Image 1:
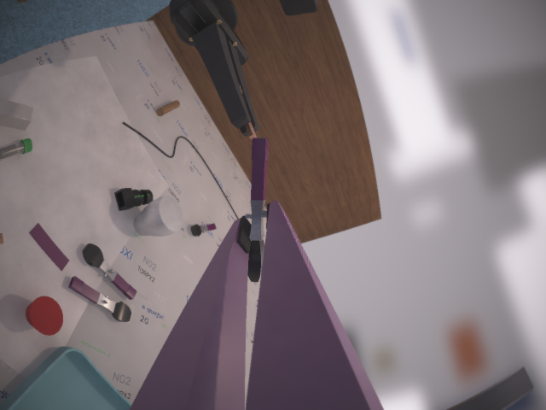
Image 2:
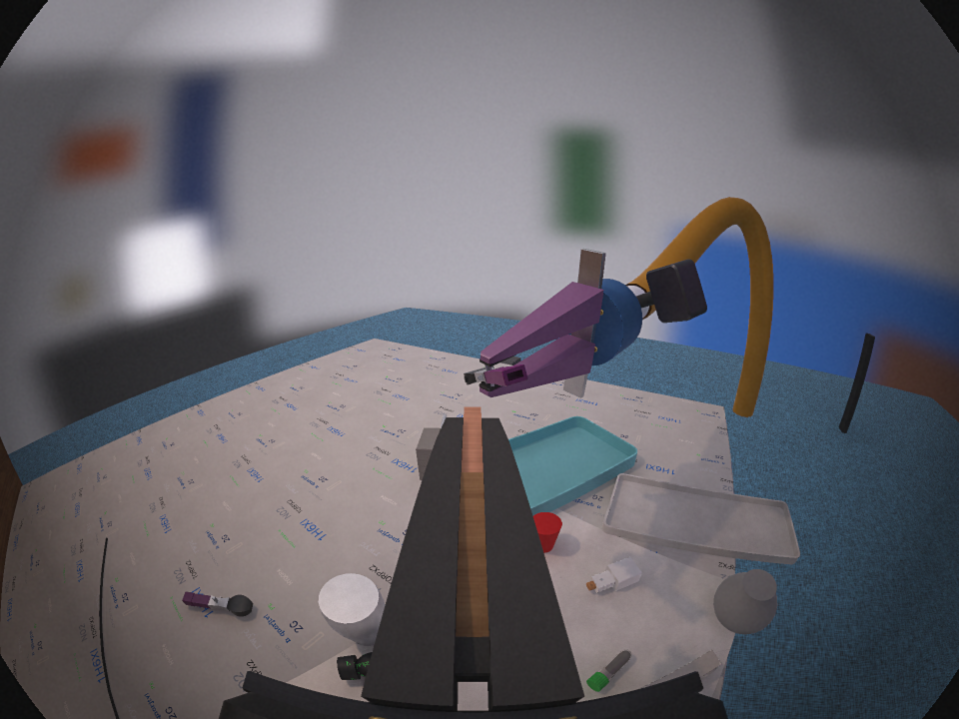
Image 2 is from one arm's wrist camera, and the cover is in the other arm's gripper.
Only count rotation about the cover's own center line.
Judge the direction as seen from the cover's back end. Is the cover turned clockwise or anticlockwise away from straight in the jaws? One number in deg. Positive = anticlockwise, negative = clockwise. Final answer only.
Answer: -8.7
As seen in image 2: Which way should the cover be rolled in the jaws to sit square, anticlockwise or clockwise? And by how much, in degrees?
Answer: clockwise, 8.7 degrees
